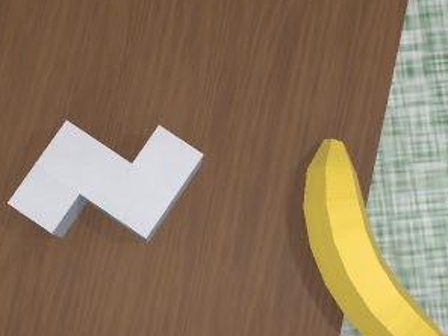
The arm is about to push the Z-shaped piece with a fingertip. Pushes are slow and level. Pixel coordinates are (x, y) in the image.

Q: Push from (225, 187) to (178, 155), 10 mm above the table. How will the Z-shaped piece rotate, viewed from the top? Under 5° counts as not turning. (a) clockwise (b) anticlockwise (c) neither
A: b
